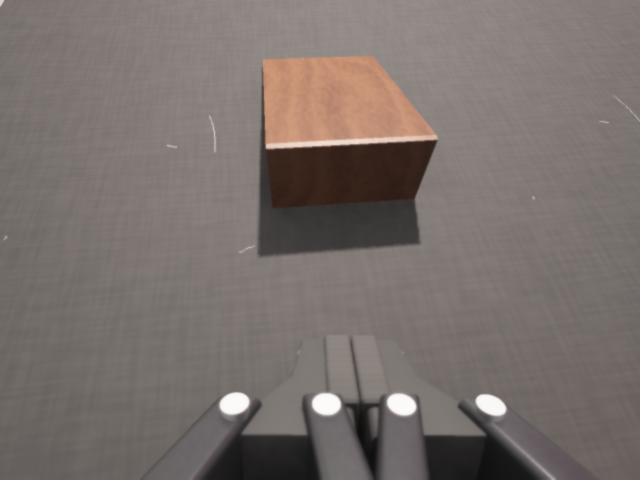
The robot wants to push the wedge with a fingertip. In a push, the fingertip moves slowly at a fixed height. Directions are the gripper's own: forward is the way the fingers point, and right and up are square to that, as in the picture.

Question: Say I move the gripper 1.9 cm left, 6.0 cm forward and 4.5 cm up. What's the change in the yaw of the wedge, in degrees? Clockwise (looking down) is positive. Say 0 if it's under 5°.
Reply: 15
